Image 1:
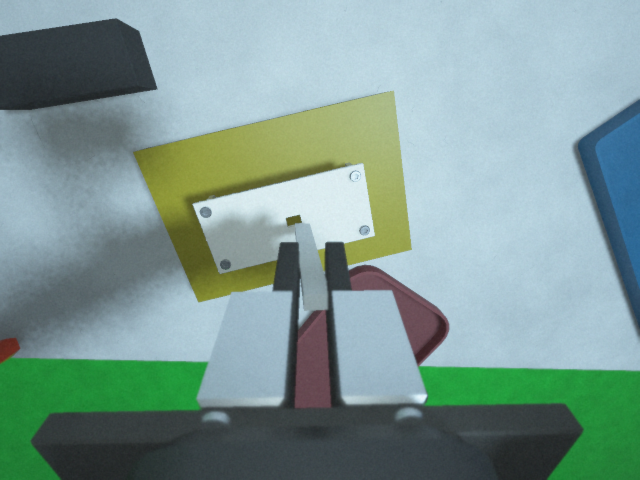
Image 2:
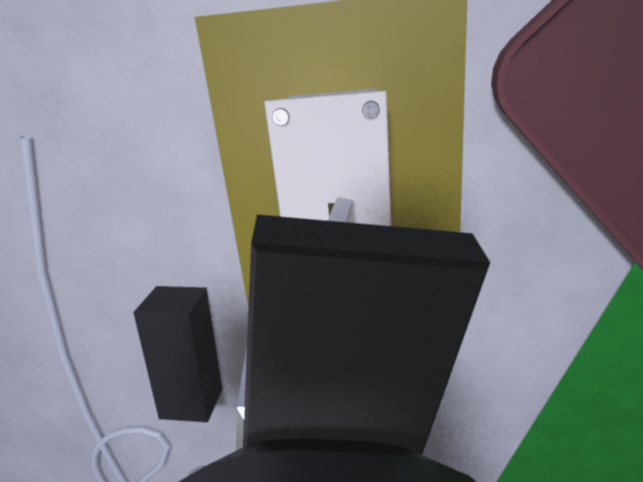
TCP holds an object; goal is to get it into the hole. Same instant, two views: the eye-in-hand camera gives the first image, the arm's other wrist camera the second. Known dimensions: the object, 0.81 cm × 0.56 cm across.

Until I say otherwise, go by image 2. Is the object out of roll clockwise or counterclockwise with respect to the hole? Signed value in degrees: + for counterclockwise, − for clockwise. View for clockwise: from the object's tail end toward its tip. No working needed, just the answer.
-12.6

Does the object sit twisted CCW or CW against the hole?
It sits twisted 12.6° CW.
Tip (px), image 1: (302, 228)
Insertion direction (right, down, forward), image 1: [-0.11, -0.37, 0.92]
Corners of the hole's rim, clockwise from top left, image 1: (285, 217), (300, 214), (302, 224), (287, 227)
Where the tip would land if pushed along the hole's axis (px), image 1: (301, 225)
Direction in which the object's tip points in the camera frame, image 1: [-0.11, -0.32, 0.94]

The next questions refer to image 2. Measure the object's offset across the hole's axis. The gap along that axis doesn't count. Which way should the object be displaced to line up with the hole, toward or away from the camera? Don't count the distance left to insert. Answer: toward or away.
away

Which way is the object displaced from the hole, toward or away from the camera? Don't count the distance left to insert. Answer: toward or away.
toward
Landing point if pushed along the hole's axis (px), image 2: (344, 203)
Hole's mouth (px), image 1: (293, 221)
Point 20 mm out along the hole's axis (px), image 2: (331, 233)
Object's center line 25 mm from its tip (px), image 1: (305, 243)
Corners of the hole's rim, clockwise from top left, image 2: (327, 203), (342, 202), (344, 222), (329, 223)
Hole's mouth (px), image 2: (336, 213)
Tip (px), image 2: (343, 208)
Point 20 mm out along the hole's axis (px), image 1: (295, 233)

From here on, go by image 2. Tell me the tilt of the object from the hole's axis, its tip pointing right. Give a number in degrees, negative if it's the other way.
+3.1

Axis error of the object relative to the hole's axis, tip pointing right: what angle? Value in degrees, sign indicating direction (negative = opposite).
+3.1

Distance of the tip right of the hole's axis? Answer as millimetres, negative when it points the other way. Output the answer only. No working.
+2.3

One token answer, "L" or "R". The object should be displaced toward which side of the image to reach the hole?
L
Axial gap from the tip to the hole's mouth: 5.3 mm
